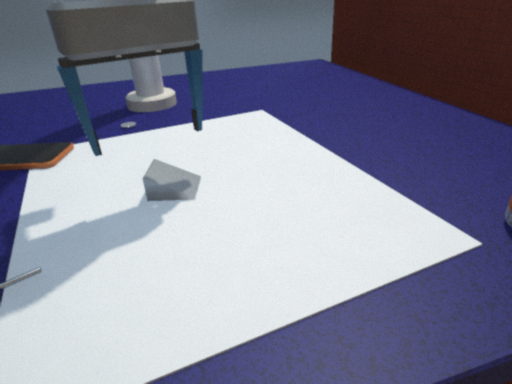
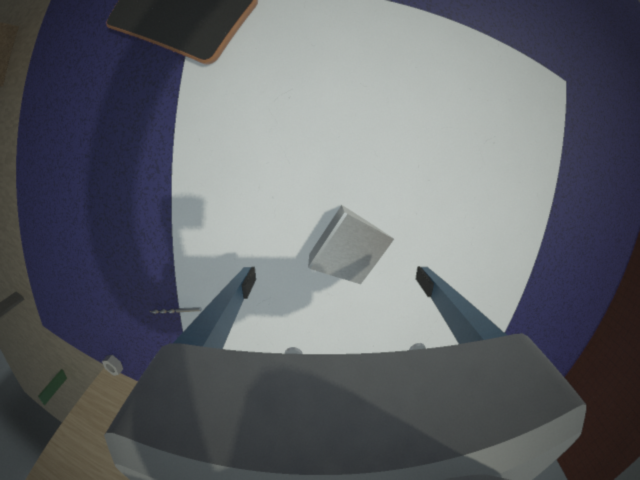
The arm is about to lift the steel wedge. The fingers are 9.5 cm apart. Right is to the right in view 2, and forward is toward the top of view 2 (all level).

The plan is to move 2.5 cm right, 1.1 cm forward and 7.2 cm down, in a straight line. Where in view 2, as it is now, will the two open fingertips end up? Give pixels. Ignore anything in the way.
(304, 223) and (416, 224)

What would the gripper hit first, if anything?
The table
